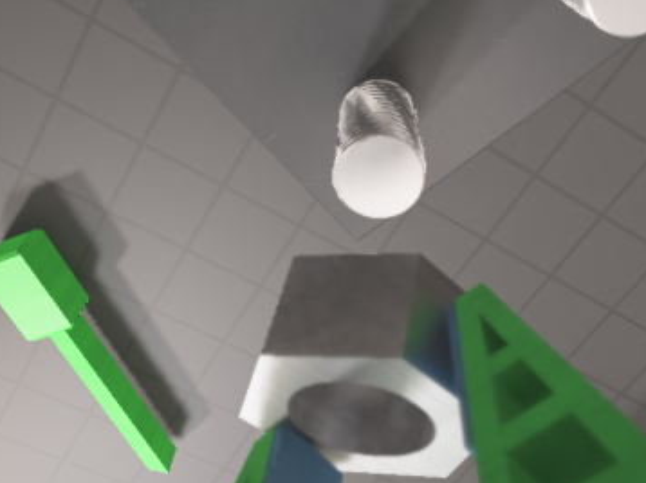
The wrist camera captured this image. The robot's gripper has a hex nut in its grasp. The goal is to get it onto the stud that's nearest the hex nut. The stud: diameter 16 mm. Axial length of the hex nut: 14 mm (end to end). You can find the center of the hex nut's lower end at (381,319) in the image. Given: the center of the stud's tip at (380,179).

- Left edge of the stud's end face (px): (336,180)
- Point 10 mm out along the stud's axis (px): (380,206)
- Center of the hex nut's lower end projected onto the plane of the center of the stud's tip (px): (379,194)
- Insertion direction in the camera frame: [-0.03, -0.43, 0.90]
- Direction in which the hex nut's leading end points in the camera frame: [0.16, -0.70, 0.70]
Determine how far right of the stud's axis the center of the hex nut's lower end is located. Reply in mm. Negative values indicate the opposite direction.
-0.2
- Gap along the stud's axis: 35.3 mm
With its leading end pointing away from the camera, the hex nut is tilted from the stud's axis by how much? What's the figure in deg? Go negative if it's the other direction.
-19
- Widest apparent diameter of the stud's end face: 86 px
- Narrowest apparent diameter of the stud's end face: 78 px
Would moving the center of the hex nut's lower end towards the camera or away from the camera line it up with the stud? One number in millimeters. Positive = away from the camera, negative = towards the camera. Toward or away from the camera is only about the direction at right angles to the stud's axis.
-2.9
